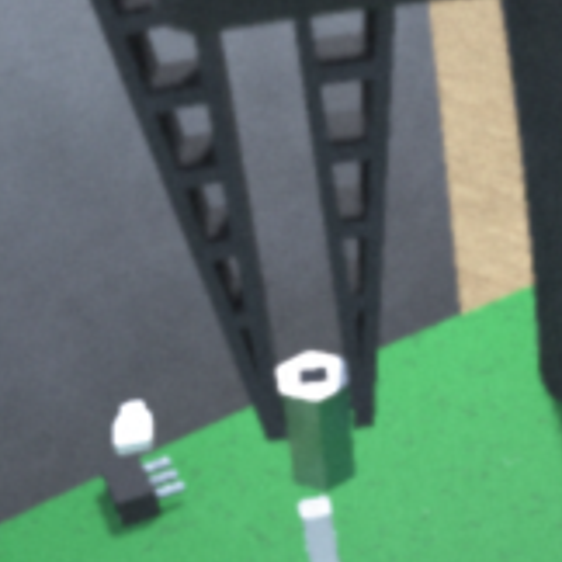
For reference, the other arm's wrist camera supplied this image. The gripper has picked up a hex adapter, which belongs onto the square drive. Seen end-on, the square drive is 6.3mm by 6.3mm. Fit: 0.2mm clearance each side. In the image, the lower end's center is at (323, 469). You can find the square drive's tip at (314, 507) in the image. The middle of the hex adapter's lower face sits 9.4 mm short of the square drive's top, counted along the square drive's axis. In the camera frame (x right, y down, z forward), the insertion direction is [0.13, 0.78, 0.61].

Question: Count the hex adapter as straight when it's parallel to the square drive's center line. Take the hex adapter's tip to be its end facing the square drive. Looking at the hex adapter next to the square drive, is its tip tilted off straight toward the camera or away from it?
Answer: Its tip is tilted off away from the camera.

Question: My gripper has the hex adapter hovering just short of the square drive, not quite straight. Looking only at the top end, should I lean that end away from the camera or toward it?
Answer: Away from the camera.

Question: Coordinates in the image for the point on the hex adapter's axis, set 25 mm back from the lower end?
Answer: (313, 376)

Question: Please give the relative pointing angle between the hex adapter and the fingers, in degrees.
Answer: 11 deg

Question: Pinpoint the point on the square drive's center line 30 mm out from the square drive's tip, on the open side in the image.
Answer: (294, 387)

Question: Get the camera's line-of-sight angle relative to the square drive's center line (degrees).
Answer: 57 deg

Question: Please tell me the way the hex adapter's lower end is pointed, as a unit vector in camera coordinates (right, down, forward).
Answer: [0.06, 0.68, 0.73]

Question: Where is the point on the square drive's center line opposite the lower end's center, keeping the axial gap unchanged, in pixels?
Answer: (308, 471)

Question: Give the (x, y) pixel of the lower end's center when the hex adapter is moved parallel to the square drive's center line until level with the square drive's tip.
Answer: (329, 506)
